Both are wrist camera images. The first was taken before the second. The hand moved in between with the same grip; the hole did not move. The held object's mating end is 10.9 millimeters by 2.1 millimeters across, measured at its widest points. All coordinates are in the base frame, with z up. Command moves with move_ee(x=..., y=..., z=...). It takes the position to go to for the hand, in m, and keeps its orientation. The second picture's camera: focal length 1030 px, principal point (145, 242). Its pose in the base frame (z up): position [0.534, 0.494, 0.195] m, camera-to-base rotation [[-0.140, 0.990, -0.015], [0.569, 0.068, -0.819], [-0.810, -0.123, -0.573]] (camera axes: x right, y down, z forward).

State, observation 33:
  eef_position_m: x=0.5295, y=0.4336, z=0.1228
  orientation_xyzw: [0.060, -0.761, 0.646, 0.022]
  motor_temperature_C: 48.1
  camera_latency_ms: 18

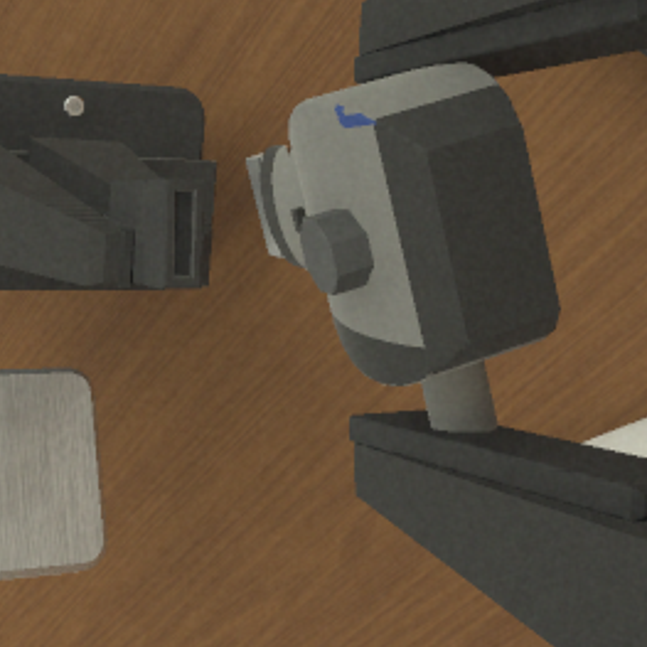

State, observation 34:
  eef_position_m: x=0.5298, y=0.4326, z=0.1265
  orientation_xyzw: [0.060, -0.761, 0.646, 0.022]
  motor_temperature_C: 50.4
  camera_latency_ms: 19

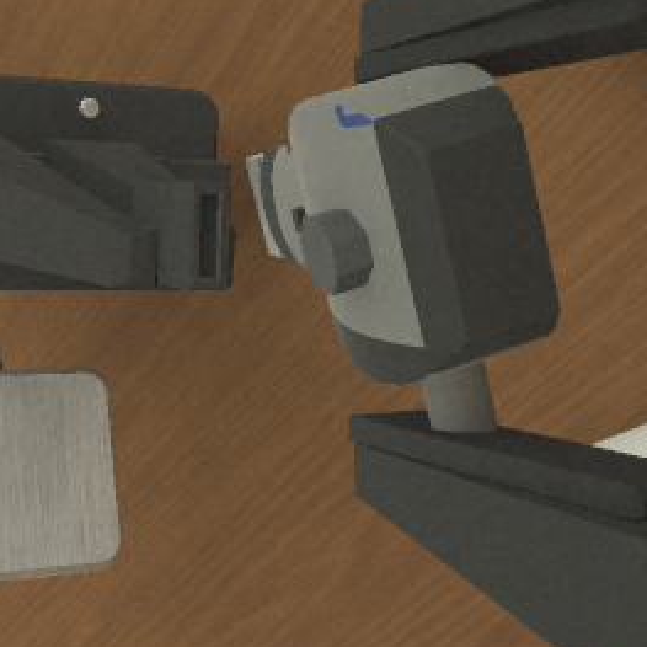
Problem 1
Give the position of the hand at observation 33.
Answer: x=0.5295, y=0.4336, z=0.1228

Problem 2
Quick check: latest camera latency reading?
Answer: 19 ms
